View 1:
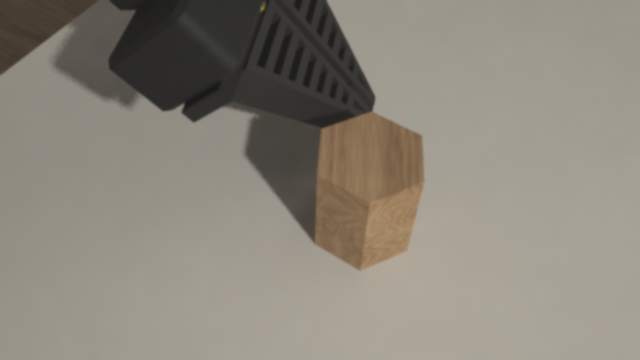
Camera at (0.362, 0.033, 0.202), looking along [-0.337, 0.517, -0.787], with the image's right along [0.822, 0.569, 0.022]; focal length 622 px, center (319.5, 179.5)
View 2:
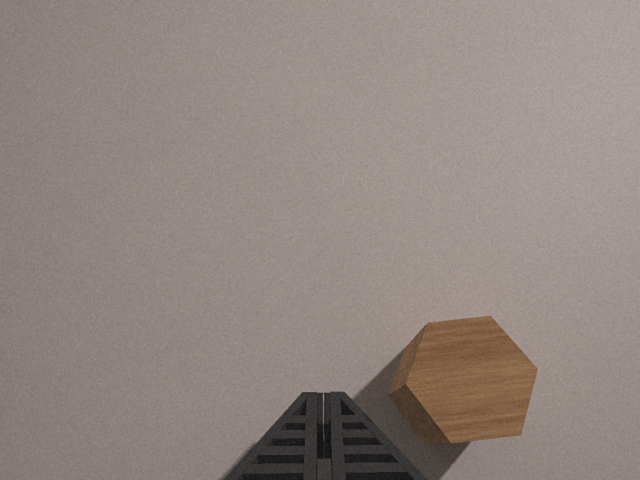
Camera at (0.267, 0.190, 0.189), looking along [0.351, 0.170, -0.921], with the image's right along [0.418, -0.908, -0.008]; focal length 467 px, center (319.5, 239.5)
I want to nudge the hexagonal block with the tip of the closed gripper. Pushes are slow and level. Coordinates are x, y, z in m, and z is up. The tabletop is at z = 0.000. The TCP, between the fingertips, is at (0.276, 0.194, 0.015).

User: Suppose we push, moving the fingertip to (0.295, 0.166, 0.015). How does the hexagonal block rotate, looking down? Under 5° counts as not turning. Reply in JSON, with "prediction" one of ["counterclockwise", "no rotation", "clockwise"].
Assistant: {"prediction": "no rotation"}
